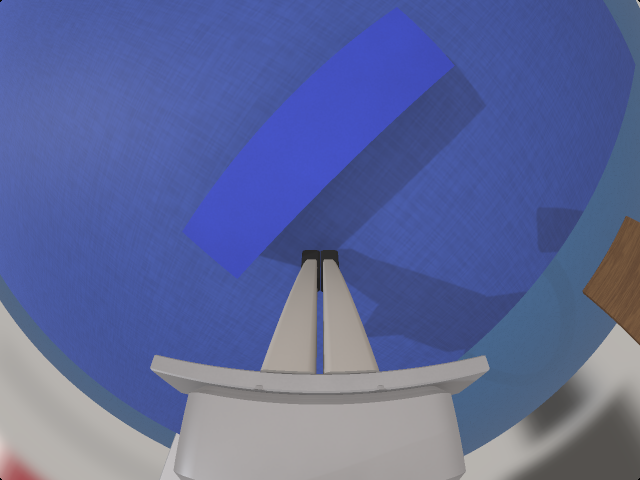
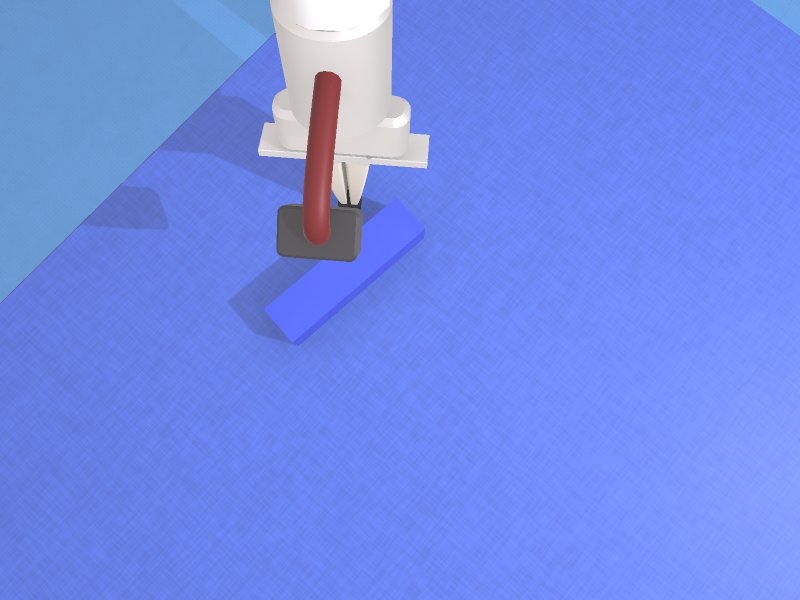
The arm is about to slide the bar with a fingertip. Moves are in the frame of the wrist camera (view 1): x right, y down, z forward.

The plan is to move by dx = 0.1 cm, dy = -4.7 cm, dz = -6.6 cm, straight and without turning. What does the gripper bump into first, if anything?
The bar
